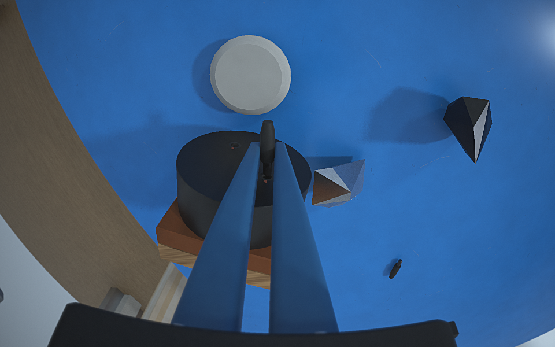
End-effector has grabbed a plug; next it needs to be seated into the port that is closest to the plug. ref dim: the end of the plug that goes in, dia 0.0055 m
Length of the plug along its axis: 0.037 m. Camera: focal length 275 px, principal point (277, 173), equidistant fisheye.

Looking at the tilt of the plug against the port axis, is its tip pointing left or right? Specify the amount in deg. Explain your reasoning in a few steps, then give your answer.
Tip at (267, 174)
30 mm back along its center line: (267, 132)
If it were straight, that would be at (275, 133)
The difference has a component of 7.9 px left
At about 1.69 px/mm, that's 7.9 / 1.69 = 4.7 mm
Its tail end leans asin(4.7 / 30) = 9° that way, so its tip points right
Answer: 9° right
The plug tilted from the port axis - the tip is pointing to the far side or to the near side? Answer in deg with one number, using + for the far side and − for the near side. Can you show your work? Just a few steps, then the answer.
Tip at (267, 174)
30 mm back along its center line: (267, 132)
If it were straight, that would be at (275, 133)
The difference has a component of 0.2 px to the far side
At about 0.72 px/mm, that's 0.2 / 0.72 = 0.3 mm
Its tail end leans asin(0.3 / 30) = 1° that way, so its tip points to the near side
Answer: -1
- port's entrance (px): (266, 176)
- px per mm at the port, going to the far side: 0.9
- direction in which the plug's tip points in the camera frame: [-0.03, 0.84, 0.54]
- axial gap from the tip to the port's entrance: 1.4 mm
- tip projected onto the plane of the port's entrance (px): (266, 176)
